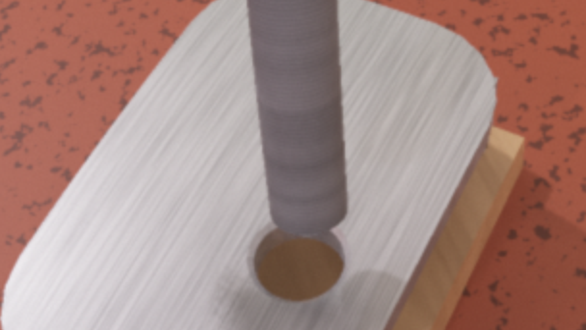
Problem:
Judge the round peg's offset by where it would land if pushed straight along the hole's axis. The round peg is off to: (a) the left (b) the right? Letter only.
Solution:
b
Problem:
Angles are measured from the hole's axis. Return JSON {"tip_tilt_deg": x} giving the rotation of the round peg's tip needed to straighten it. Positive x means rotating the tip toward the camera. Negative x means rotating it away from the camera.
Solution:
{"tip_tilt_deg": -17}
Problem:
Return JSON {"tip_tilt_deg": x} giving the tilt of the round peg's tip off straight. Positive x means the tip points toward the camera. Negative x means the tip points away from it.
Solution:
{"tip_tilt_deg": 17}
